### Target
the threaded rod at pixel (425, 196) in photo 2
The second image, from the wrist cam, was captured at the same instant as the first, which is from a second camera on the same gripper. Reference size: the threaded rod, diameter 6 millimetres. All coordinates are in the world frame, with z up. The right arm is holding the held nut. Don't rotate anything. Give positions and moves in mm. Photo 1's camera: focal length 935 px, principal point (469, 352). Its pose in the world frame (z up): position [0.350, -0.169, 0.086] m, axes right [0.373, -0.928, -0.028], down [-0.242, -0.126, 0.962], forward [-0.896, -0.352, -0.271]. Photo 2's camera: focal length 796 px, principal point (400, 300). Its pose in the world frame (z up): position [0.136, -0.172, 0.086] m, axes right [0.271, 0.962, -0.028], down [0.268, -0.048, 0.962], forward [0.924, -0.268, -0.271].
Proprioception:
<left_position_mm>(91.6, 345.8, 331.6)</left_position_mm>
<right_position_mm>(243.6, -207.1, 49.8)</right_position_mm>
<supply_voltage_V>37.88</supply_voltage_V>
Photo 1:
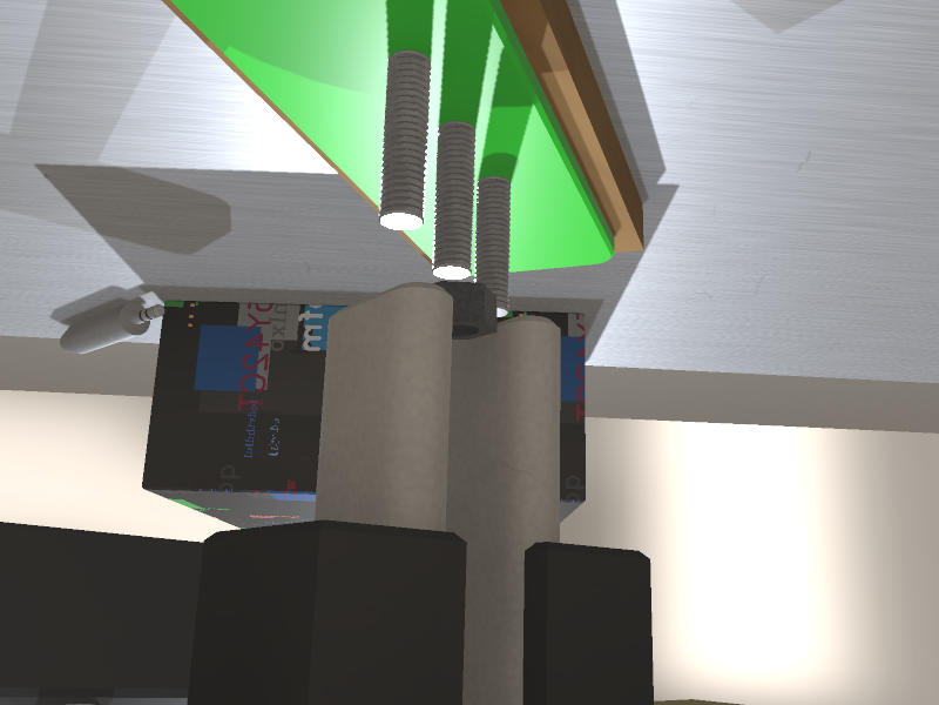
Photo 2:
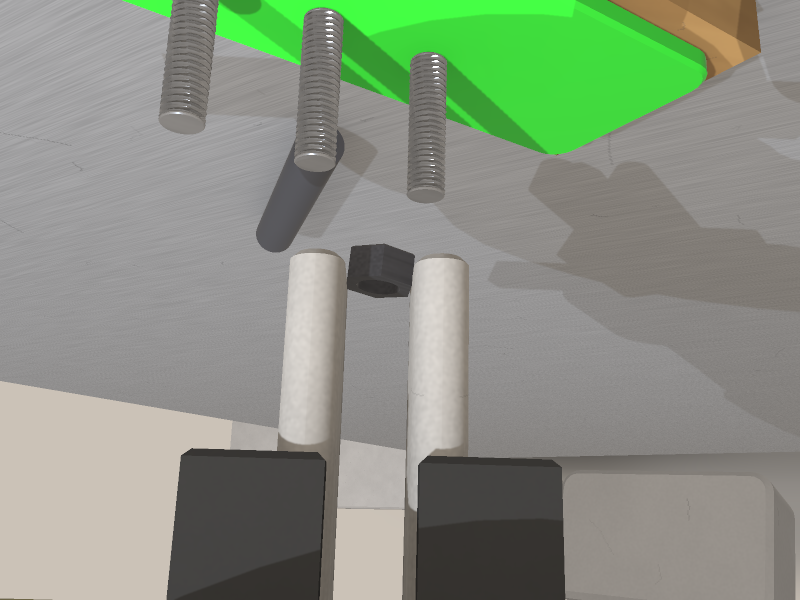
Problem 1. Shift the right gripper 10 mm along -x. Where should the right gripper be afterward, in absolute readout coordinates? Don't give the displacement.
(233.6, -207.1, 49.8)
